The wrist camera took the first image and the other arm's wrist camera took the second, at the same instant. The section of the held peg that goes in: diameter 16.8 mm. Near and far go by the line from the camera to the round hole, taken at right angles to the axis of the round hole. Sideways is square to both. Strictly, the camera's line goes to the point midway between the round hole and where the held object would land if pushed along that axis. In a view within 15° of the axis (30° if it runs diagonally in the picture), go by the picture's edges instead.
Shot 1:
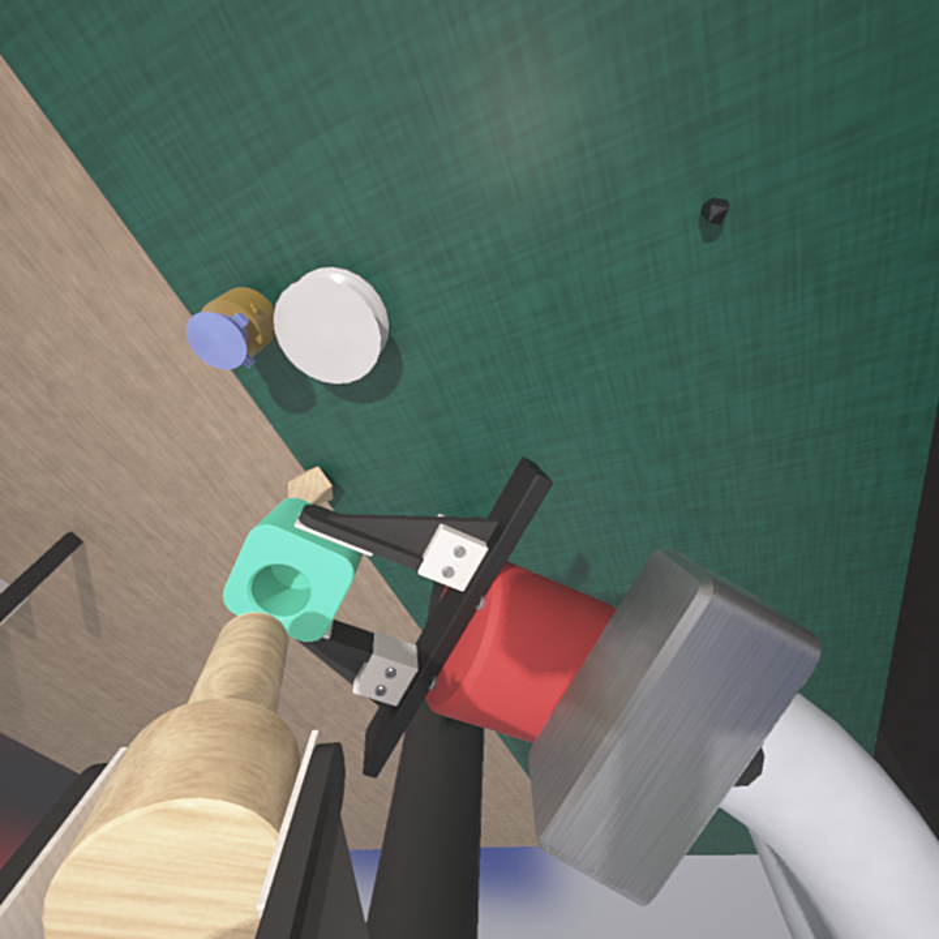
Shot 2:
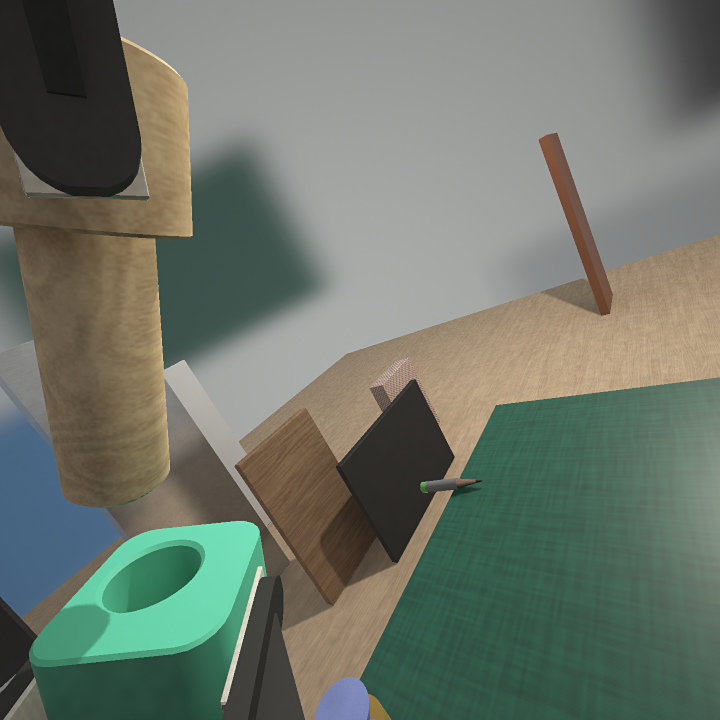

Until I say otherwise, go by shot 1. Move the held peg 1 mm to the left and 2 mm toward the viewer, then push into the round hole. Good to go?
Not yet. Swing the held peg's rear end 7.7 degrees to the left and 12.8 degrees away from the viewer, pivoting on its leading end. Then make that move, and push it straight in.
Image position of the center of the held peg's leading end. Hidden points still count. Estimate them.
(254, 639)
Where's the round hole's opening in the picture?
(279, 592)
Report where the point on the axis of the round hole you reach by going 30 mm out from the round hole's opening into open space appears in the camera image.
(236, 658)
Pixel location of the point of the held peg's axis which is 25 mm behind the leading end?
(236, 698)
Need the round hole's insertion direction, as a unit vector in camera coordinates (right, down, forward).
[-0.04, -0.27, 0.96]
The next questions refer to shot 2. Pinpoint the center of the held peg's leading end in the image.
(120, 483)
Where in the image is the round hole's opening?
(153, 571)
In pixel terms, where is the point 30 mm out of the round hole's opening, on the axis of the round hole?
(122, 429)
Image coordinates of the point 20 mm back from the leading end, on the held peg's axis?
(108, 385)
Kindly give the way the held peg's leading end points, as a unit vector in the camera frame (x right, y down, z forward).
[-0.11, 0.94, 0.32]
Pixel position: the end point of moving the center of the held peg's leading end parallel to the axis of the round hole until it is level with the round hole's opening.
(141, 576)
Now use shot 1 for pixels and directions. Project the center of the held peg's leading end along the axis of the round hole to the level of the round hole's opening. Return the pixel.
(280, 598)
